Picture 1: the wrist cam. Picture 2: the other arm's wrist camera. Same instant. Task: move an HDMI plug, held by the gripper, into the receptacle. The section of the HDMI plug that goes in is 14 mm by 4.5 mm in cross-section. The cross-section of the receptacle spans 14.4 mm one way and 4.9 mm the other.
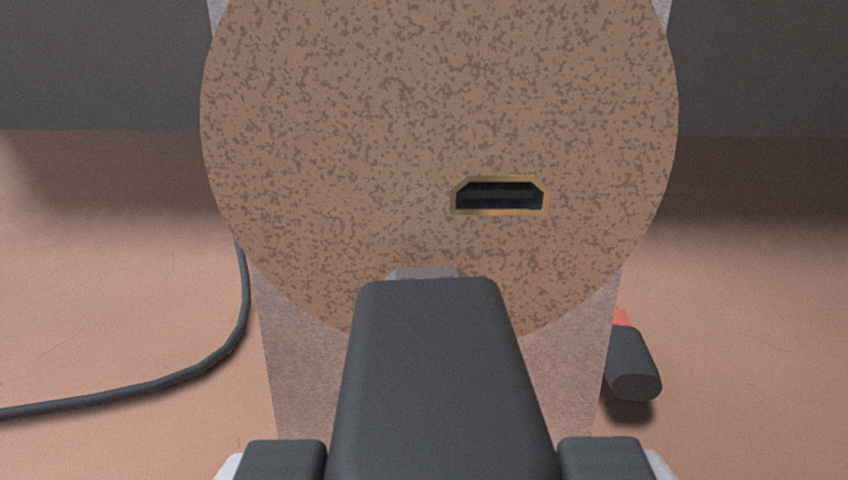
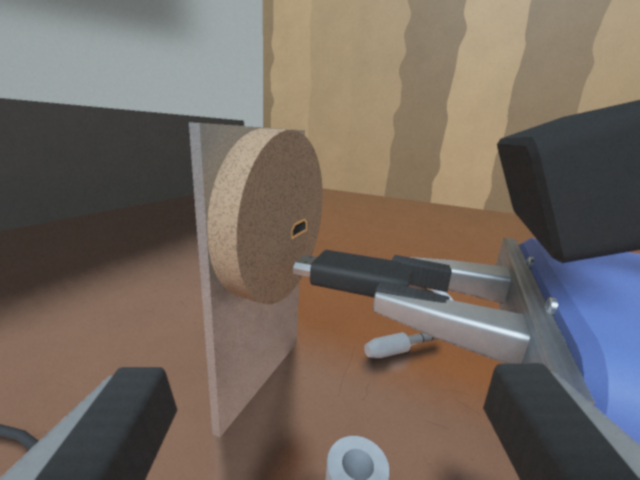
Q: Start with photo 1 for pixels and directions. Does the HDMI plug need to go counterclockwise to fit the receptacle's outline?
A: No
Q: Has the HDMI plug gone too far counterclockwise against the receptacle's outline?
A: Yes
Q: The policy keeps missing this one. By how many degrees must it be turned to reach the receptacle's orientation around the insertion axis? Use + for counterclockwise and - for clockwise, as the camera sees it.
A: -2°
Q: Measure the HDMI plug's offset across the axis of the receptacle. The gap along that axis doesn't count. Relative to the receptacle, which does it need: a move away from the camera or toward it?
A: toward
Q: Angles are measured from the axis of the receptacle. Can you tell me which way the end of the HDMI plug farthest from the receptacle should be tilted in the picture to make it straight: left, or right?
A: Left
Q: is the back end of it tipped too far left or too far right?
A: right
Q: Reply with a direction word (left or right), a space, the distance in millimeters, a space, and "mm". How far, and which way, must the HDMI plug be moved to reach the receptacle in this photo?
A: right 14 mm
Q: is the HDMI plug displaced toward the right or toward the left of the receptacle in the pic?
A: toward the left
